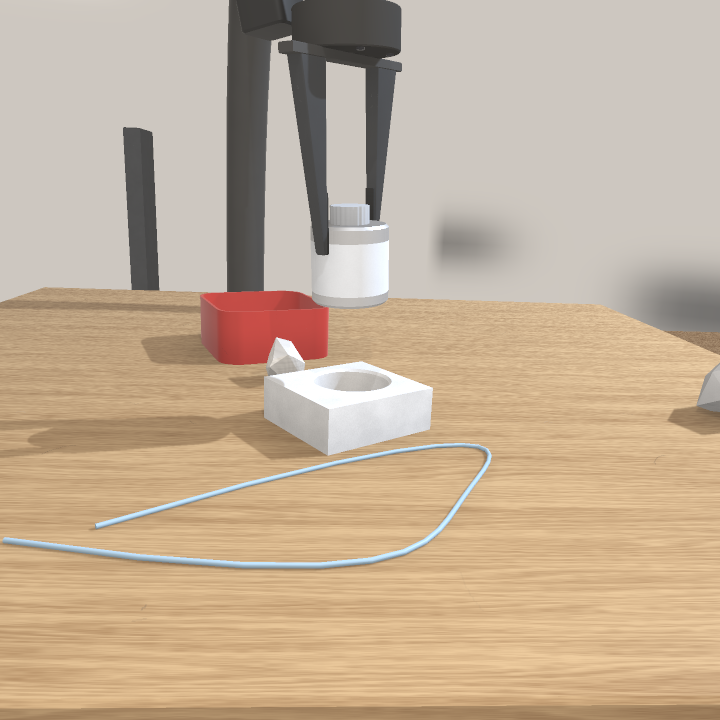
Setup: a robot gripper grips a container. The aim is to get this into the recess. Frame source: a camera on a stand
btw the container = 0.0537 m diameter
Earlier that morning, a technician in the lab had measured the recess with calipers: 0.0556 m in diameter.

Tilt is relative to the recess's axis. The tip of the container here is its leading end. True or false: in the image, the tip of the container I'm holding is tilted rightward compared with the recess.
True
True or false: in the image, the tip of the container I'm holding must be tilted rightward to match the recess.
False
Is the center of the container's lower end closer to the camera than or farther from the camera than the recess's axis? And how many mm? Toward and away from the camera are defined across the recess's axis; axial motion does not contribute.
Can't tell exactly from this view: probably between 12.0 mm closer and 1.0 mm closer. I'd look again from closer, or from another side.
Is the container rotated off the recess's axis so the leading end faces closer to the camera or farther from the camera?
farther
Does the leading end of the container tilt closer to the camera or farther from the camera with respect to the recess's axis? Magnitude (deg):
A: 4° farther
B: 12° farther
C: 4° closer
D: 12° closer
A
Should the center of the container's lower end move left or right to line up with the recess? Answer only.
right
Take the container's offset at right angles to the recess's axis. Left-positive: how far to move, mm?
-2.9 mm
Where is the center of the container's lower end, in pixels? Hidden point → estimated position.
(350, 300)
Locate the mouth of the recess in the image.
(351, 379)
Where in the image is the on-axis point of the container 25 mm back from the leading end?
(349, 265)
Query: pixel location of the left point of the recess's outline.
(313, 378)
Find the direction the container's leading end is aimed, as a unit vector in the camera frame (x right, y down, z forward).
[0.00, 0.95, 0.32]
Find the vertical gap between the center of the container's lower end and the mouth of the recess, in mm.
59.4
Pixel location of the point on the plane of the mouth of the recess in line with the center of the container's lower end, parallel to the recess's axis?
(347, 381)
